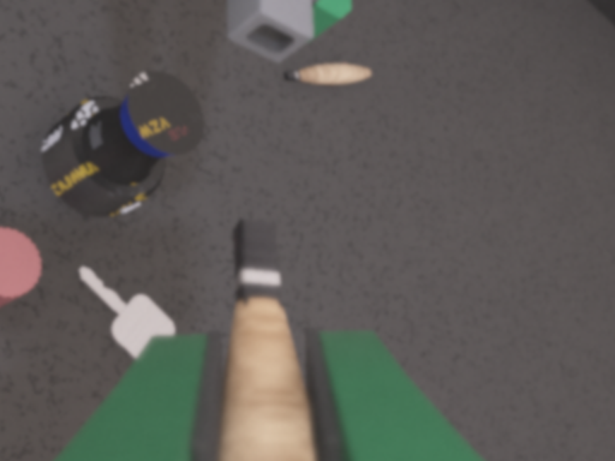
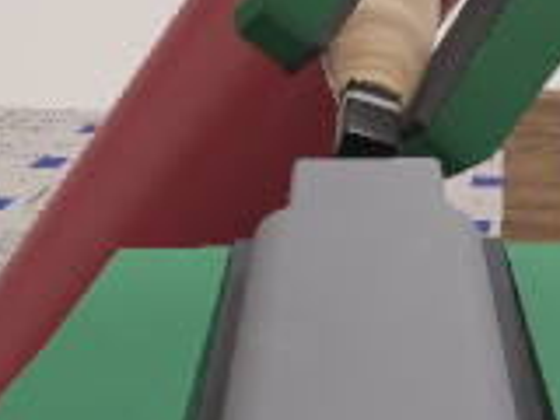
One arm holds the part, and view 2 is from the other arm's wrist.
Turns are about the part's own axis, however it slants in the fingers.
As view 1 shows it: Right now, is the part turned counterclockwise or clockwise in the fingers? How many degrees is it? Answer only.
clockwise, 20 degrees

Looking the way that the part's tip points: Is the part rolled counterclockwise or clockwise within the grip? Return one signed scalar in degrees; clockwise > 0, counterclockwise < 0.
20

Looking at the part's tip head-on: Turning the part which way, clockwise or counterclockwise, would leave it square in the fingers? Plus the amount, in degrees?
clockwise, 20 degrees
